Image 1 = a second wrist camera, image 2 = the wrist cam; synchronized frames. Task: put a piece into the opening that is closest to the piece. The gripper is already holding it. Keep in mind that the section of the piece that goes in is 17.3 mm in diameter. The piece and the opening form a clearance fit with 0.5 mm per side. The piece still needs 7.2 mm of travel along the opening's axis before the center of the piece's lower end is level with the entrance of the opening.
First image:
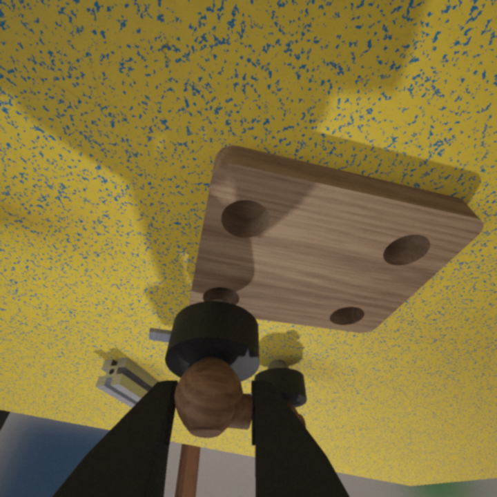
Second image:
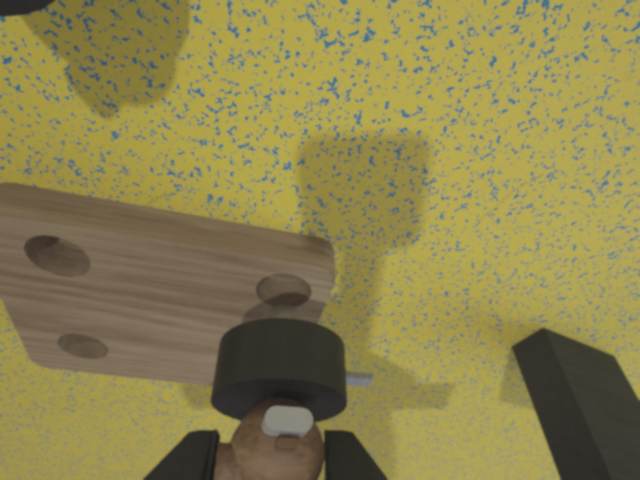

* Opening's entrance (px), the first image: (221, 298)
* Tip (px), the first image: (218, 307)
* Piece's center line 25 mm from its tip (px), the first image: (213, 355)
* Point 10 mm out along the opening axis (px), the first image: (219, 315)
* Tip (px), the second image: (284, 314)
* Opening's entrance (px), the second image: (283, 291)
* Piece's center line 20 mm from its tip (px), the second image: (281, 375)
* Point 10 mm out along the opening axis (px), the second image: (281, 316)
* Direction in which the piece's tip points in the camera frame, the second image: [0.00, -0.76, 0.65]
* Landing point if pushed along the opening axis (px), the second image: (285, 297)
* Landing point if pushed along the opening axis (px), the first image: (219, 295)
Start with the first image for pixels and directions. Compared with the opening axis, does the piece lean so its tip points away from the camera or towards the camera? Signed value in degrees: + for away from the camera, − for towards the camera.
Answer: 5.2
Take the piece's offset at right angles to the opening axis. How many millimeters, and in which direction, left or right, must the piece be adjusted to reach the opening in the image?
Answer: 0.9 mm, right
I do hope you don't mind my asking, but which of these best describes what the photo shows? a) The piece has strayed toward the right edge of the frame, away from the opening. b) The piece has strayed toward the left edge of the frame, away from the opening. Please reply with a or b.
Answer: b
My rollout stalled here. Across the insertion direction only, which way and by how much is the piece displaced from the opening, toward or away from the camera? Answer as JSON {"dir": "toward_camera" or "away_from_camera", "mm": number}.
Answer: {"dir": "toward_camera", "mm": 2.8}
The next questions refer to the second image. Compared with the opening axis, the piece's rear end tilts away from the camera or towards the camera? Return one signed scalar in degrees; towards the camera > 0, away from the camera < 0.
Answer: -5.2
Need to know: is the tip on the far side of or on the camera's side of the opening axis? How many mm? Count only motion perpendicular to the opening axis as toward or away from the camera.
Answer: 2.8 mm to the far side
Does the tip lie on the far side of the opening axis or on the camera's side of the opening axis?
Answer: Far side
